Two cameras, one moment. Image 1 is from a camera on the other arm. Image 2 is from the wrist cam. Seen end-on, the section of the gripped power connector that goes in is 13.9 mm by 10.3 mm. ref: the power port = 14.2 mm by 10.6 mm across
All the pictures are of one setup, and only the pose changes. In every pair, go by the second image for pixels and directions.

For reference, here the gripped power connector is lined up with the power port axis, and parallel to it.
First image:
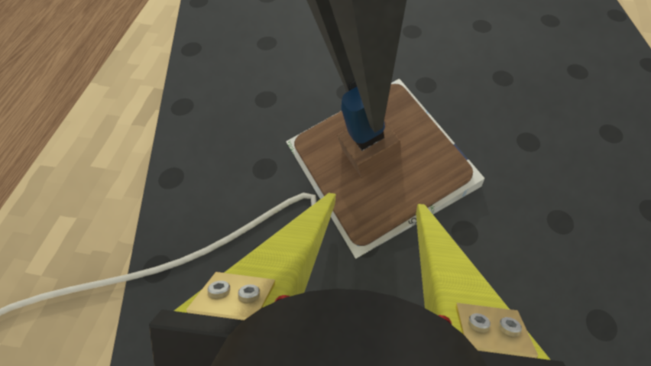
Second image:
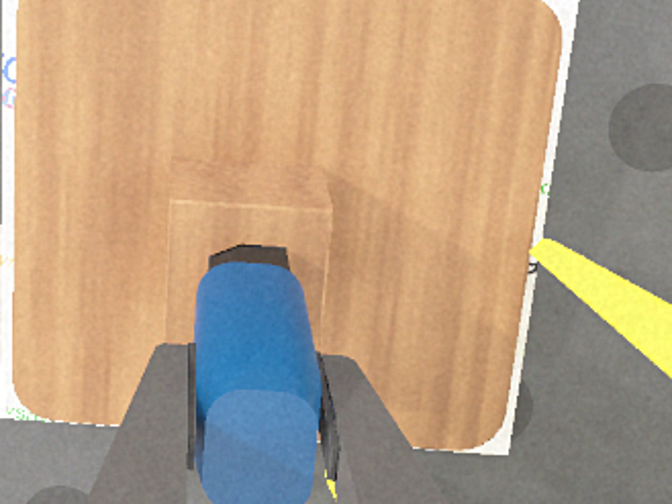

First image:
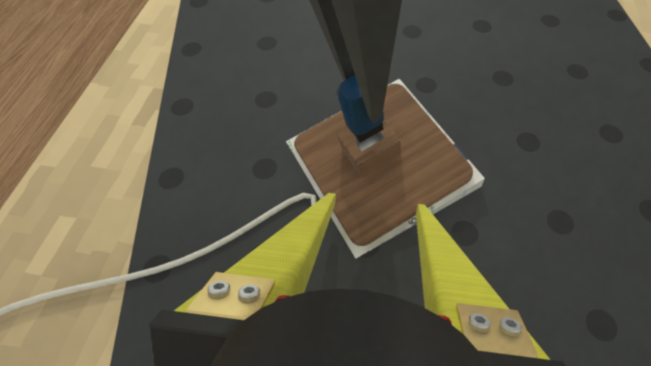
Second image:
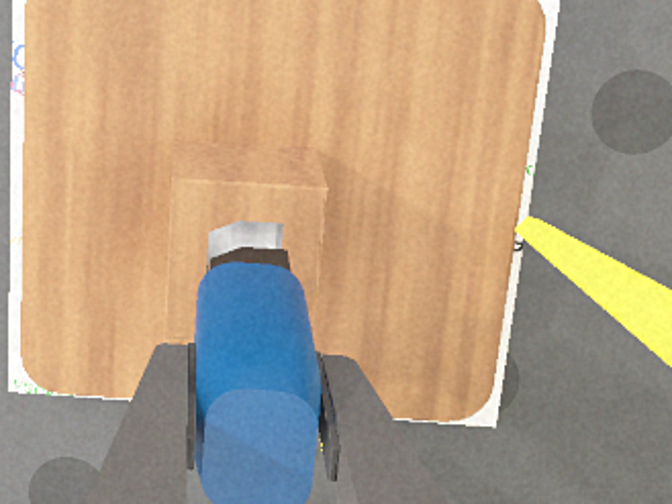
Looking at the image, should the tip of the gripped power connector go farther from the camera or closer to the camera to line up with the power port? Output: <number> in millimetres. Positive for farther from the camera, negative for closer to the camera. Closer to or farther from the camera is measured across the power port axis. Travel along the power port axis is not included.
0
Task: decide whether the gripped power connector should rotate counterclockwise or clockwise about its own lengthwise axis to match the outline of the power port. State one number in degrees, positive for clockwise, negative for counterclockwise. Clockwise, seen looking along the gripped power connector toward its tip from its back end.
0
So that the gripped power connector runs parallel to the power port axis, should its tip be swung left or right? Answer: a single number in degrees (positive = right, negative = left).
0
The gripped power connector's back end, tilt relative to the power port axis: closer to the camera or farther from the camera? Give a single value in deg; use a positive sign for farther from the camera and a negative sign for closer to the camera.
0
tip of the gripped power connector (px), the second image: (245, 292)
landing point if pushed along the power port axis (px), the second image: (243, 265)

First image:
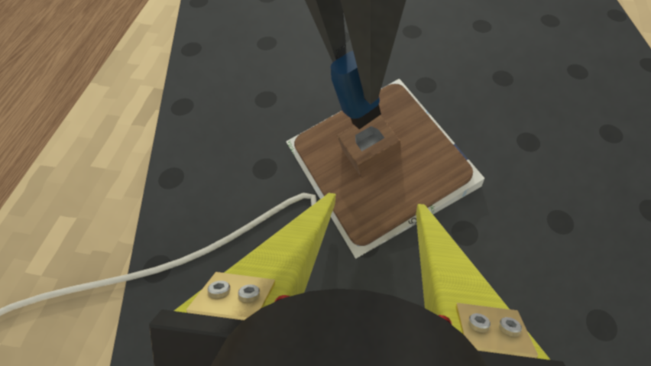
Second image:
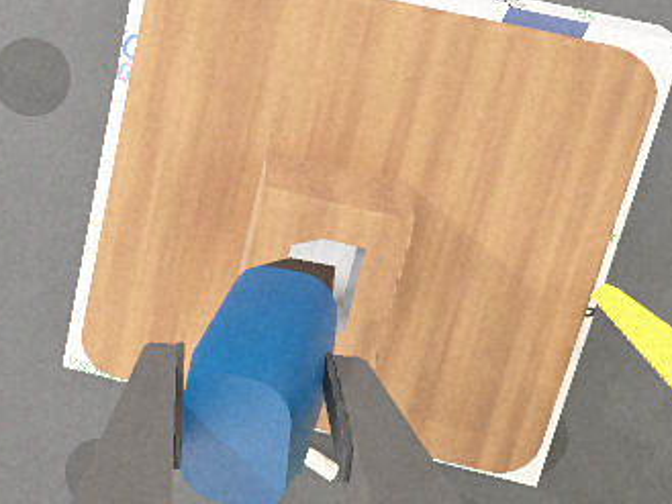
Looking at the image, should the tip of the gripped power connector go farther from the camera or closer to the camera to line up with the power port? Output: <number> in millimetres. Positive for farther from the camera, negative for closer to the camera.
+3
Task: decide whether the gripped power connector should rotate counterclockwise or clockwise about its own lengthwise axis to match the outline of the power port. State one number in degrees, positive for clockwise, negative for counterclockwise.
+8
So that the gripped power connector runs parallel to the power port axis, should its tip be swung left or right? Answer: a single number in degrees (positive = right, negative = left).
-11
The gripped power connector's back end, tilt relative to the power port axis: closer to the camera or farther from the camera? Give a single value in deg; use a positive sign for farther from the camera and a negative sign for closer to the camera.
-4
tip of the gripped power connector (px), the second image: (293, 305)
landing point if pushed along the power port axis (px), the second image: (293, 265)

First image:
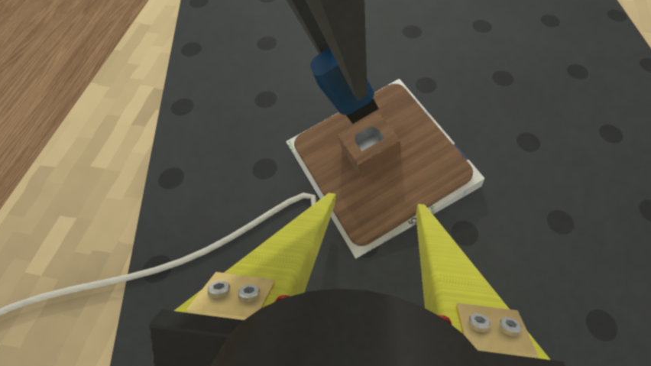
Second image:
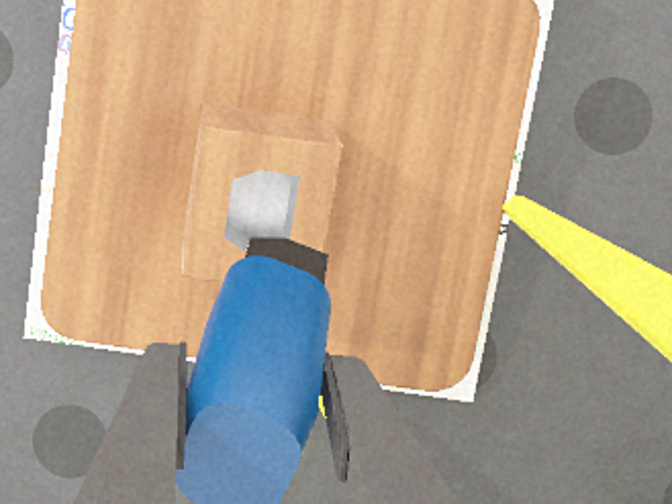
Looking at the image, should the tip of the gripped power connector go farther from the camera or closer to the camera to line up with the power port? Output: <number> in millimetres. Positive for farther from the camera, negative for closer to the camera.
0
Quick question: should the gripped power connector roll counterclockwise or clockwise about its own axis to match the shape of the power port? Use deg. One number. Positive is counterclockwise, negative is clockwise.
+10
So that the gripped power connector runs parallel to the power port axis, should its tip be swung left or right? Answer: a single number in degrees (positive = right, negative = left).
-14
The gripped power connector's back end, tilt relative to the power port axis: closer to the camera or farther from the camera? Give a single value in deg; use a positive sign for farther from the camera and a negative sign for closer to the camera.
+9
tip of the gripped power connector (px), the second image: (275, 278)
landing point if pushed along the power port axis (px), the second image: (261, 213)
